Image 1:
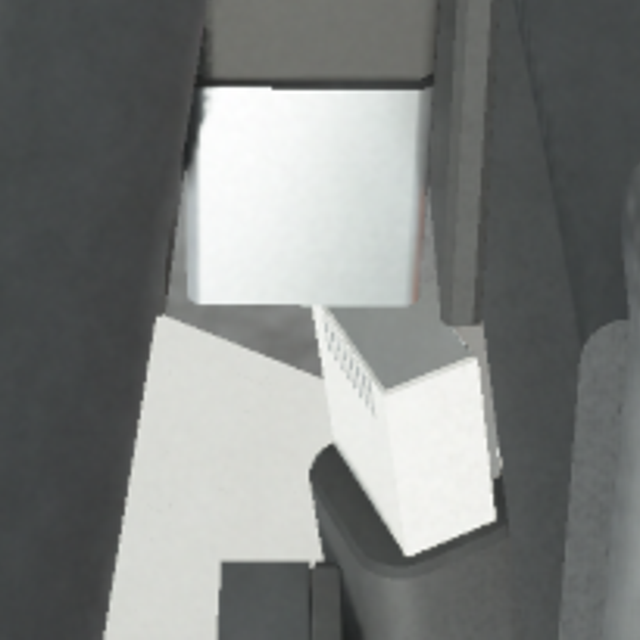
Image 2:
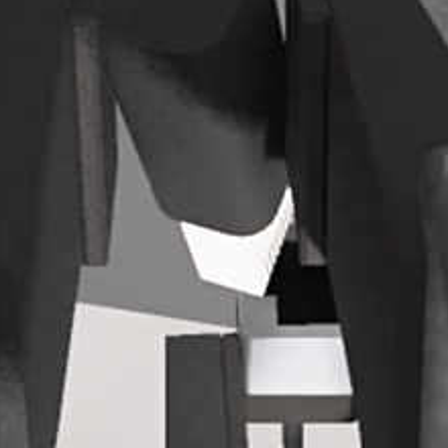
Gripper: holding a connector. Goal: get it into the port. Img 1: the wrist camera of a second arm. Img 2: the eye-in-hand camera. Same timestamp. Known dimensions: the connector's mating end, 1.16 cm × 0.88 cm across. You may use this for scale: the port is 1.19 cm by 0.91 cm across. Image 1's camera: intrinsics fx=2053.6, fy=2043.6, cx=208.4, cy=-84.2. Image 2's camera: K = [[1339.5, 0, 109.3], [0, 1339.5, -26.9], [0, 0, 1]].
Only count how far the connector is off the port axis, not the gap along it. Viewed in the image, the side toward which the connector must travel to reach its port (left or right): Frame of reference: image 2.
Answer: Right

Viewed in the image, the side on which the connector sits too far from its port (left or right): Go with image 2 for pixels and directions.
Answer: Left

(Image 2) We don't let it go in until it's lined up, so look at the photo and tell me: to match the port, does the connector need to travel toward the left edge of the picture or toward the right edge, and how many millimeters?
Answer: Toward the right edge, 6 mm

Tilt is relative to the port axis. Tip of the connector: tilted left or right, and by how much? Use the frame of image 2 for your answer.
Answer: Right by 8°

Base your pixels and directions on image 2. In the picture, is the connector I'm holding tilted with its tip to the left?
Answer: No

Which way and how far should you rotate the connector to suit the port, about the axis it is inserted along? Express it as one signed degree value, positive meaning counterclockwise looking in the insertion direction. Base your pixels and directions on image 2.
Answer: +22°
